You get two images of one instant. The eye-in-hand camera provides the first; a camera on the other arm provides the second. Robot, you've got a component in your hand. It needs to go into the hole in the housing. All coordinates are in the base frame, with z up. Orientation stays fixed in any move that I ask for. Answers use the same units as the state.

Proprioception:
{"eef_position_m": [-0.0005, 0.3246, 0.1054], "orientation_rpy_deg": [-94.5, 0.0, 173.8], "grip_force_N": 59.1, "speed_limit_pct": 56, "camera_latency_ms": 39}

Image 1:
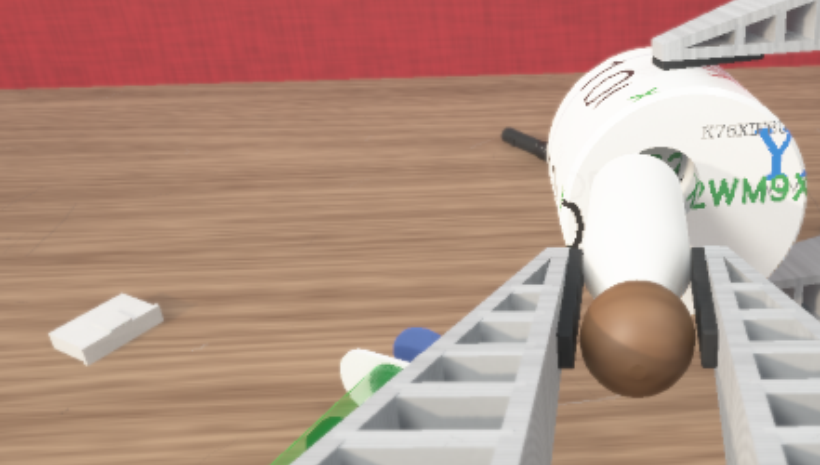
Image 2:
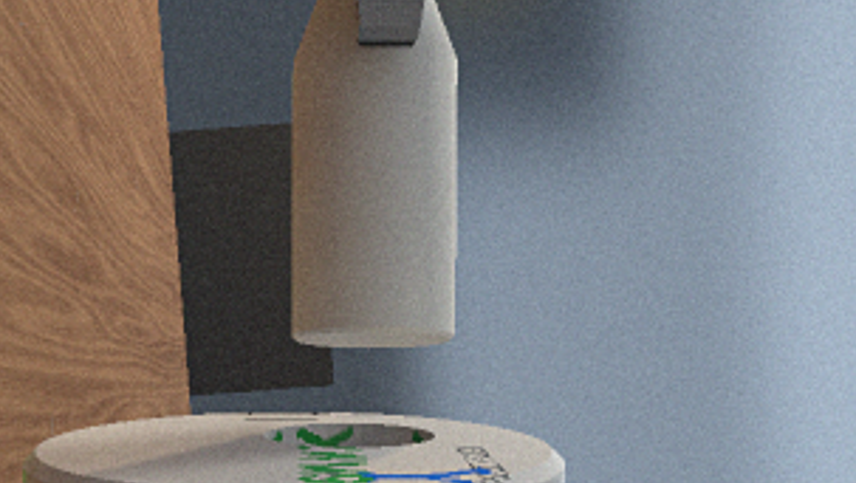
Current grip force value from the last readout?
59.1 N
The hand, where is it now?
[-0.0005, 0.3246, 0.1054]
